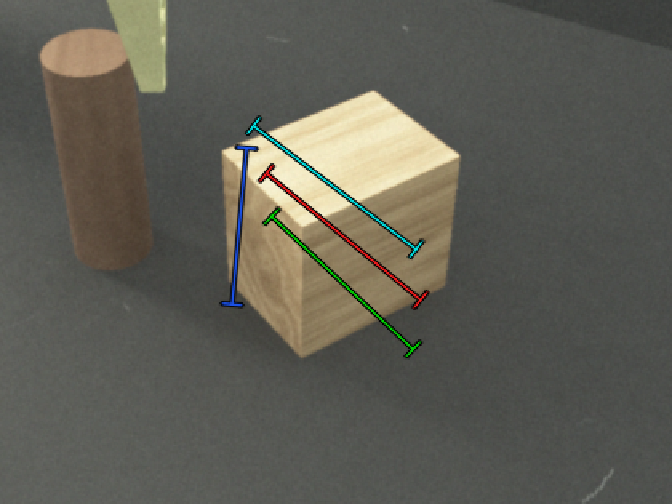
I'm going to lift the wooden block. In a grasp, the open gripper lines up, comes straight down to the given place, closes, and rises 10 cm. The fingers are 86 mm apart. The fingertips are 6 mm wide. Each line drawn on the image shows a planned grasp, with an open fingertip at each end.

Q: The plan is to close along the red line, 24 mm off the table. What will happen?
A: It's held firmly, and lifts cleanly.
